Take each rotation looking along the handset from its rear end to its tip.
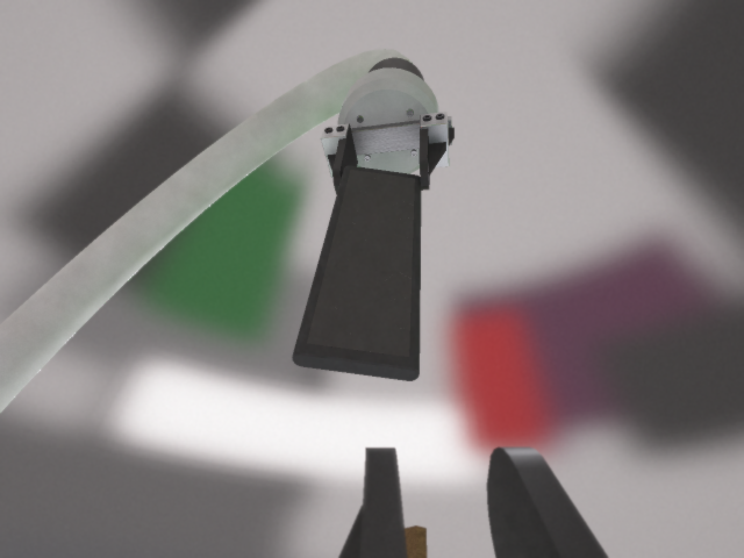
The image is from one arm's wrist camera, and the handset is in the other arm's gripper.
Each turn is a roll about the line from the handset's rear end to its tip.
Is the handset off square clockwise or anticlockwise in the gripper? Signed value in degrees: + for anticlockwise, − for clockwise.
15
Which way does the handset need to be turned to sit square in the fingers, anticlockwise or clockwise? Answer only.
Clockwise
